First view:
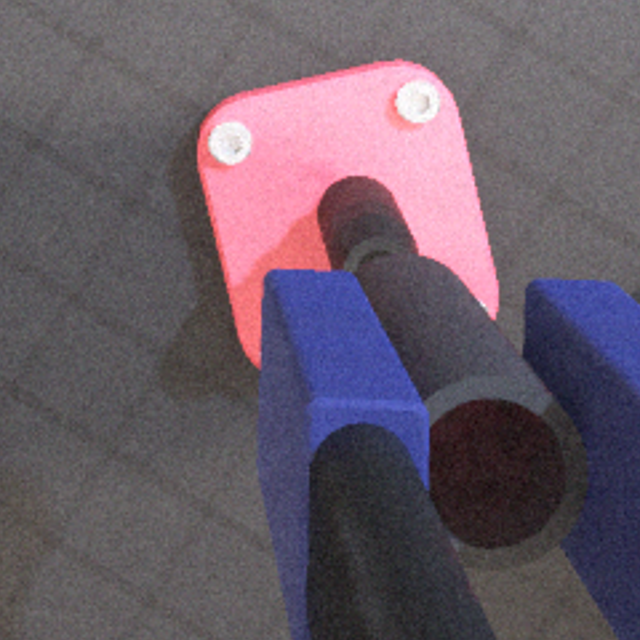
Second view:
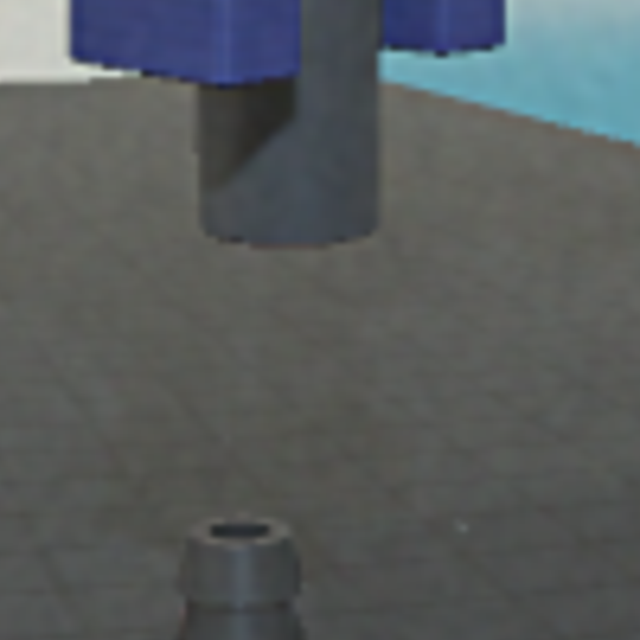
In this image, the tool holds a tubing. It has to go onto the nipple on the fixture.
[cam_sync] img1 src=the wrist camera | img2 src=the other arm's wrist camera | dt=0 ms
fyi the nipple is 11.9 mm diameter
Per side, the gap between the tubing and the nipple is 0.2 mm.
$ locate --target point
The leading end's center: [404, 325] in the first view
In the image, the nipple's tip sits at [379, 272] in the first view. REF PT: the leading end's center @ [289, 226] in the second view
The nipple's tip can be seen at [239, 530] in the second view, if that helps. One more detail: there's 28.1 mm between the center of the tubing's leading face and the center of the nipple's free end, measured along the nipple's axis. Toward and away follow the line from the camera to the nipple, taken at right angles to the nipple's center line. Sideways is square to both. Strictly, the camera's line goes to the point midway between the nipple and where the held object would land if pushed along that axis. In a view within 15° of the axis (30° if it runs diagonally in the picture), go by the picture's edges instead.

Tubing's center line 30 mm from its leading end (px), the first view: [479, 454]
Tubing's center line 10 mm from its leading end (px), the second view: [289, 113]
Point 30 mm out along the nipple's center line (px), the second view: [235, 202]
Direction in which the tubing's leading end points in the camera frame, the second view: [0.01, 0.98, 0.18]
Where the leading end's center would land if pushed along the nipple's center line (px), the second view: [292, 538]
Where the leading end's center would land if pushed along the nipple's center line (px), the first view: [368, 233]
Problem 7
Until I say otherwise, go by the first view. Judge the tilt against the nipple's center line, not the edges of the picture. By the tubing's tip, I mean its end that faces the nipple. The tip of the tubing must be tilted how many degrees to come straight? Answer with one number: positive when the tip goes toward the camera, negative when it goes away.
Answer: +2°
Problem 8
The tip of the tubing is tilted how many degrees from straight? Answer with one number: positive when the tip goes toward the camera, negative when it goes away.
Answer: -2°
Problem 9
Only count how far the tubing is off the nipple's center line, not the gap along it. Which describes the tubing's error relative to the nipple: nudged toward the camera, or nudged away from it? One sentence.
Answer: It's nudged toward the camera.
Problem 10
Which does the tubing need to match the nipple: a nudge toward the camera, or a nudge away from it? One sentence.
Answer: It needs a nudge away from the camera.
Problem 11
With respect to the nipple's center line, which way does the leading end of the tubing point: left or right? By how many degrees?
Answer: Left, 4°
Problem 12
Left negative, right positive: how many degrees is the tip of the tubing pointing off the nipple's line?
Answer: -4°
